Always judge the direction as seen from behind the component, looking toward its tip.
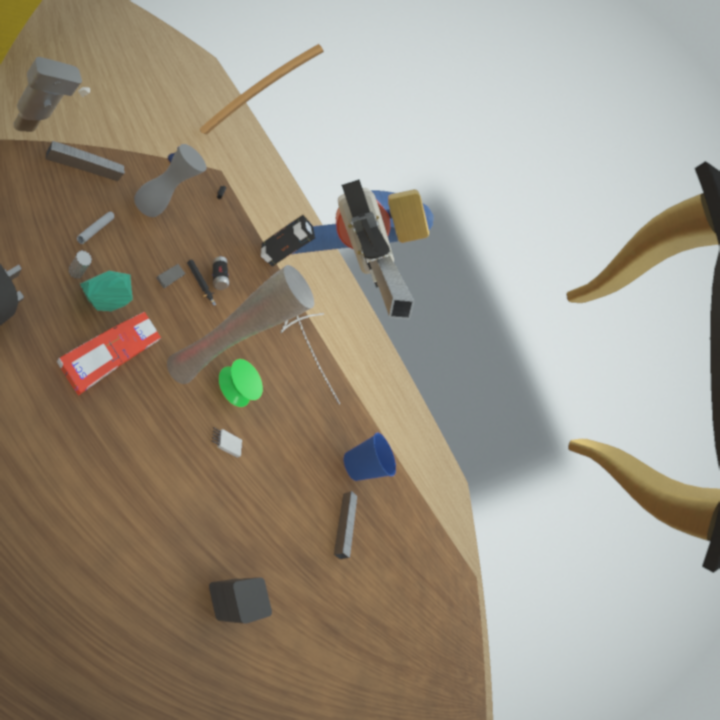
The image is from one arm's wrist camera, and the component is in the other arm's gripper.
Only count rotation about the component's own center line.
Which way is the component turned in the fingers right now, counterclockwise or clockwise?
counterclockwise
